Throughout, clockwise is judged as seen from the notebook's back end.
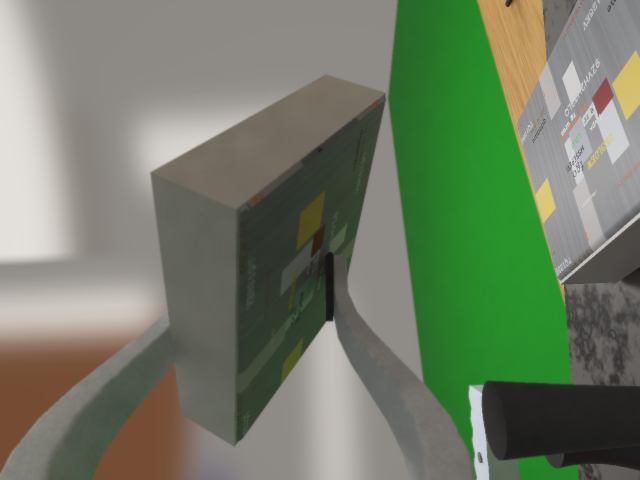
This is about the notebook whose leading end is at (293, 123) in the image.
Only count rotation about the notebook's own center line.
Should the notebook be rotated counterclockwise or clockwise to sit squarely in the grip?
Clockwise
